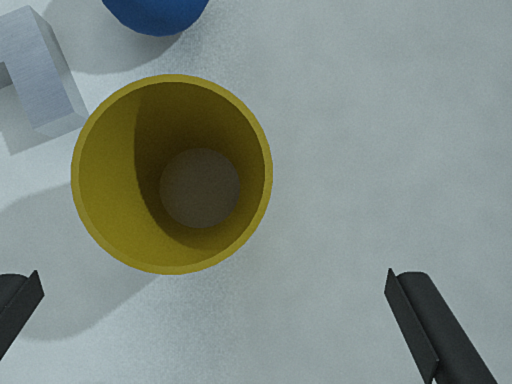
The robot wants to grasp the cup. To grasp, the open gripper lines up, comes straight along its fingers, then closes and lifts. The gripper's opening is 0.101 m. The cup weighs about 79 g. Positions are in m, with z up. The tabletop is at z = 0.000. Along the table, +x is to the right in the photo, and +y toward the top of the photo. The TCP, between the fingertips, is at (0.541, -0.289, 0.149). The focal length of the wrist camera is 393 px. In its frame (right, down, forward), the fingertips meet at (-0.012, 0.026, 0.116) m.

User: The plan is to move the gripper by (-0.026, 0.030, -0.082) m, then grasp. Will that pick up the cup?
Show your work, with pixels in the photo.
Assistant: Open fingertips: (77, 194) and (277, 193)
Their height above the table: 0.067 m
Way in: clear.
The fingers overlap it by 0.039 m from their tips.
Width at the pads: 0.078 m
Once gripped, the pads press on it about 15° from head-on.
Weight: about 79 g
Center of mass: (190, 182)
The pads can hold that.
Answer: Yes.
